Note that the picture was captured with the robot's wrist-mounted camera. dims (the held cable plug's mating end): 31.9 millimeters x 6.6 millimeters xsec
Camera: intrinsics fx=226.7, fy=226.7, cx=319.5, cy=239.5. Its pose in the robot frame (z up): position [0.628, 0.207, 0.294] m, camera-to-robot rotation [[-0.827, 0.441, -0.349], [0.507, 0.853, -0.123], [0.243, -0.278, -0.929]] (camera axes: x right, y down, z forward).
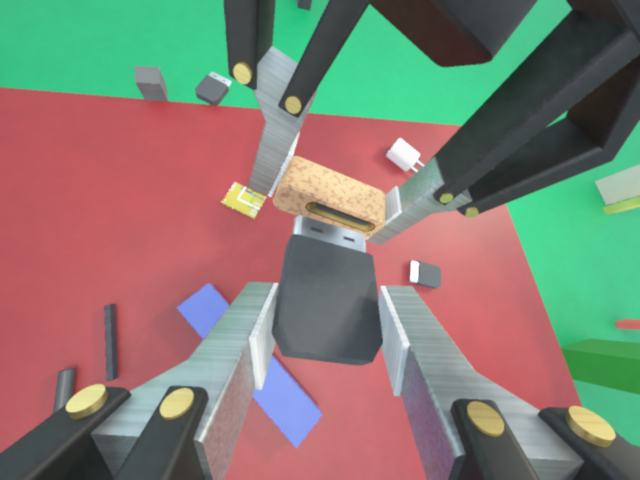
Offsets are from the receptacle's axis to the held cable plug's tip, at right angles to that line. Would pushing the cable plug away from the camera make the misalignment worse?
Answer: No

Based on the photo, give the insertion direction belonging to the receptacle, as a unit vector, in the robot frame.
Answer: [-0.68, -0.72, -0.16]

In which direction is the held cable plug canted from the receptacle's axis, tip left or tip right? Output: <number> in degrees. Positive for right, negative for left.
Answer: -7

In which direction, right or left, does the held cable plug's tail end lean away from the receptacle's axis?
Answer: right

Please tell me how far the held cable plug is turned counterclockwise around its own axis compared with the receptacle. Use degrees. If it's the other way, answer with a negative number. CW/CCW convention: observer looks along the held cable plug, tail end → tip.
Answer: 1

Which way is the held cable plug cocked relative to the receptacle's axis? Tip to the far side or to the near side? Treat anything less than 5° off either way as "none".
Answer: far side

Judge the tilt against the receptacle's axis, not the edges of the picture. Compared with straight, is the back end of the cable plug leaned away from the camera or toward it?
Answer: Toward the camera

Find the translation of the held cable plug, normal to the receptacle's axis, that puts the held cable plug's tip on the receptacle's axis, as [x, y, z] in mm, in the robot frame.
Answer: [-3.1, 3.1, -0.8]

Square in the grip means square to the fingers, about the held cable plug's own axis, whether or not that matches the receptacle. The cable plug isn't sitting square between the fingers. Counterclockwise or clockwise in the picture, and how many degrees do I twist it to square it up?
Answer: Counterclockwise, 23°

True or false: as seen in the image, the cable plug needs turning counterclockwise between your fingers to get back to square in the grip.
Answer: True

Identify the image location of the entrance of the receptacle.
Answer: (341, 217)

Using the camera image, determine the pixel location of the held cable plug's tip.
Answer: (330, 229)

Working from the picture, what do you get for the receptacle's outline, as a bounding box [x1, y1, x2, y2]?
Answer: [305, 200, 376, 232]

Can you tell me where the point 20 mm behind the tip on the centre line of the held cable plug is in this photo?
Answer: (329, 270)

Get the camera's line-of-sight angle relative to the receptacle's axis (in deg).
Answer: 55°

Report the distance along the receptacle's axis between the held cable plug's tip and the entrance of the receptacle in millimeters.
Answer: 8.1 mm

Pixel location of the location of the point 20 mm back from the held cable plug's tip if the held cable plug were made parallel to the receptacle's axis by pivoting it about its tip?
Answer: (323, 273)

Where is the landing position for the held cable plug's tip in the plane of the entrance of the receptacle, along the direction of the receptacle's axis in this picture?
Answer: (332, 213)
